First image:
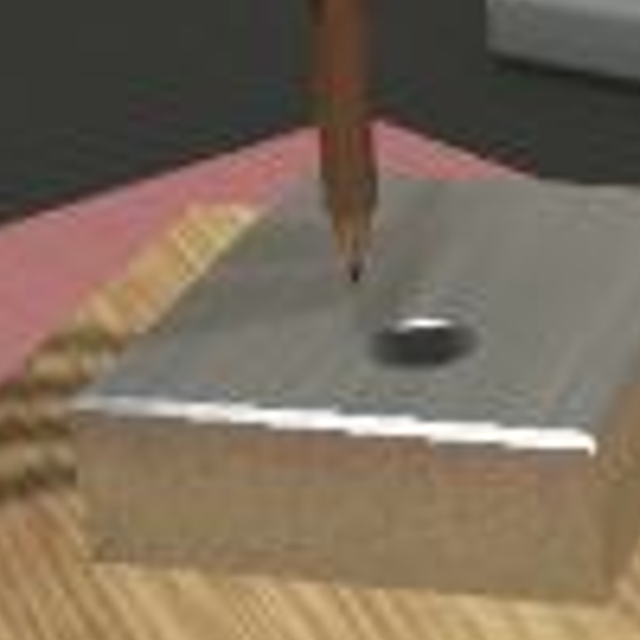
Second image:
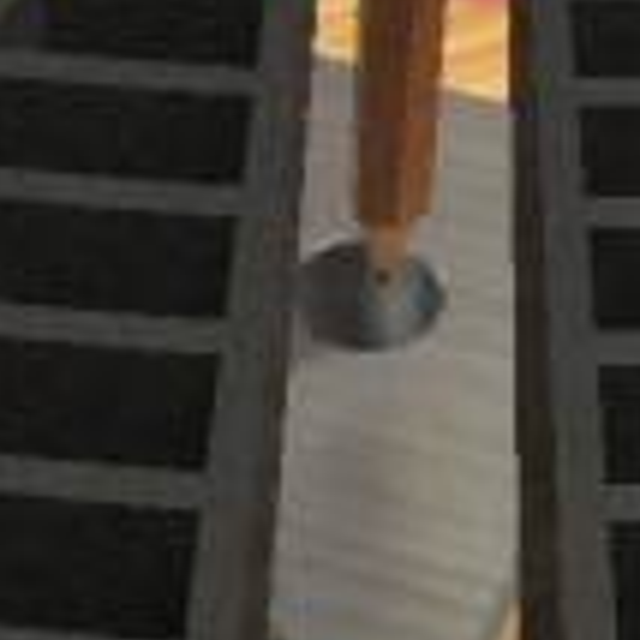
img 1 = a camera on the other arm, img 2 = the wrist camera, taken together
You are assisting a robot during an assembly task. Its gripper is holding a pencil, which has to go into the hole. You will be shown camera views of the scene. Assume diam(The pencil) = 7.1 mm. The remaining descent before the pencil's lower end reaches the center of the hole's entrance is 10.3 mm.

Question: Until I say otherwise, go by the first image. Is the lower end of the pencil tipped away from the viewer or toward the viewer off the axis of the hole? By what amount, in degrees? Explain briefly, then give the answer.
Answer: If it were straight, the pencil would be seen about 67° from end-on
It's seen about 66° from end-on
Its top leans 67 - 66 = 1° toward the viewer, so its lower end points away from the viewer
So: away, 1°
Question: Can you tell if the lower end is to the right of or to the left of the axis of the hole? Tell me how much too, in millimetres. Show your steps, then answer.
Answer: Lower end at (355, 282), hole at (420, 344)
Gap along the axis ≈ 10.3 mm
Pushed straight in, it lands at (363, 353)
Its miss has a component of 58.4 px to the left
Scale that way ≈ 7.59 px/mm
Offset = 58.4 / 7.59 = 7.7 mm
So: left, 7.7 mm
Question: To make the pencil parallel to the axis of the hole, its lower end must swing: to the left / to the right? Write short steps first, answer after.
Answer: Lower end at (355, 282)
30 mm back along its center line: (341, 64)
If it were straight, that would be at (333, 64)
The difference has a component of 7.9 px to the right
At about 8.09 px/mm, that's 7.9 / 8.09 = 1.0 mm
Its top leans asin(1.0 / 30) = 2° that way, so its lower end points to the left
So: right
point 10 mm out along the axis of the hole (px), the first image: (414, 276)
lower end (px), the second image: (382, 284)
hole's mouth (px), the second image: (364, 290)
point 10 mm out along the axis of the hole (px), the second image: (367, 222)
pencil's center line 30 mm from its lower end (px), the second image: (399, 34)
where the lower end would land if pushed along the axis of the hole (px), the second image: (379, 353)
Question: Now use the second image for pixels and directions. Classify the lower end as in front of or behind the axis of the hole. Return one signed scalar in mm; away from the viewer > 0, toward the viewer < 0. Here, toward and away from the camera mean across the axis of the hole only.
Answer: -7.6
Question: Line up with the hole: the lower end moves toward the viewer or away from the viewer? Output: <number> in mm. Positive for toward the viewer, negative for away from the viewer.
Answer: -7.6
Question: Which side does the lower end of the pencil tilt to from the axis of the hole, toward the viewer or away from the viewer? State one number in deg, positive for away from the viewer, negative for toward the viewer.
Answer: -2
